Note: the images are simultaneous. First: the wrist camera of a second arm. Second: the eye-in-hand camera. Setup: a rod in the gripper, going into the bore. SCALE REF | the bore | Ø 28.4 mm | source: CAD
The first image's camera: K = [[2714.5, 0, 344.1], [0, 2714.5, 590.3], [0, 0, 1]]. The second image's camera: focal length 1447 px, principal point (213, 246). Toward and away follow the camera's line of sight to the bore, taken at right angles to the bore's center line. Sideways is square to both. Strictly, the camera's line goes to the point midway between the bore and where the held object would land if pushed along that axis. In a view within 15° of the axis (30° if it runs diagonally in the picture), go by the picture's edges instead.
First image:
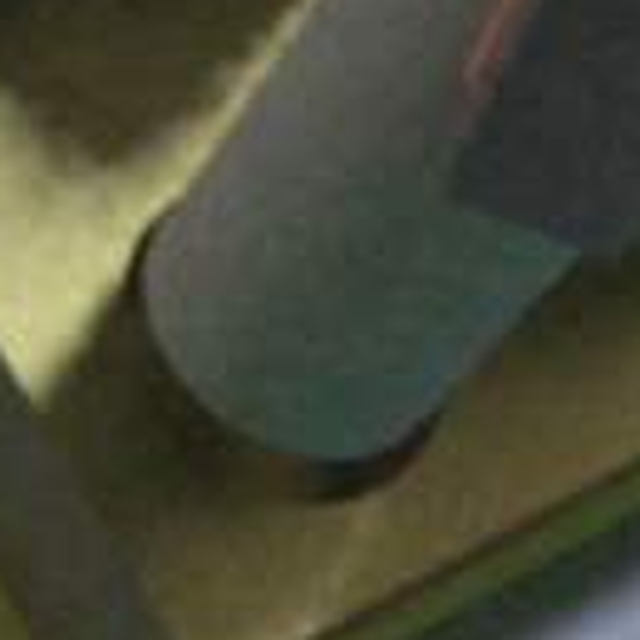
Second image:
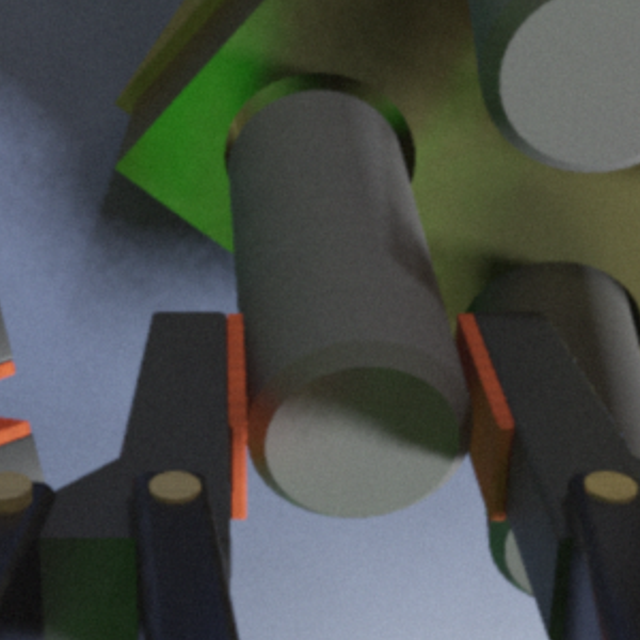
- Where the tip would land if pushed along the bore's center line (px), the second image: (314, 153)
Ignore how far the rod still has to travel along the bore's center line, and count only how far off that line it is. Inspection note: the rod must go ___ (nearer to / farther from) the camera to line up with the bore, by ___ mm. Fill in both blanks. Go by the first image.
Farther from, 1.1 mm
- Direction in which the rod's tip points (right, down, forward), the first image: [-0.43, 0.42, 0.80]
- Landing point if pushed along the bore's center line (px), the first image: (273, 340)
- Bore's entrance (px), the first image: (287, 338)
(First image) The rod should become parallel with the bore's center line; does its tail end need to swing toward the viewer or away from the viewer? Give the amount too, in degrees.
Toward, 6°
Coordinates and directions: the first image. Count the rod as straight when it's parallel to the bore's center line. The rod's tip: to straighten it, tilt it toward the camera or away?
Away, by 6°.
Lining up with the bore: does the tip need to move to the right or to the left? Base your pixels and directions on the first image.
Right
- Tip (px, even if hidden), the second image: (313, 162)
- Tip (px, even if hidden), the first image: (286, 327)
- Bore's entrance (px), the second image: (319, 159)
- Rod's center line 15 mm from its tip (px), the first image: (369, 224)
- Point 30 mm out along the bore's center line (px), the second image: (311, 270)
